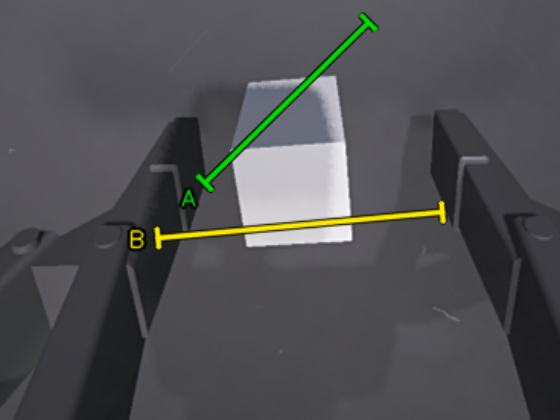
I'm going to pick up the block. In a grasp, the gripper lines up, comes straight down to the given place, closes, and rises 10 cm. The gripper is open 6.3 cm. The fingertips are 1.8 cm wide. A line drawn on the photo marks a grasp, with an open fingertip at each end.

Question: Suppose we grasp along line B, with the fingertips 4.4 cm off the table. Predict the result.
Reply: The fingers miss it, and close on air.
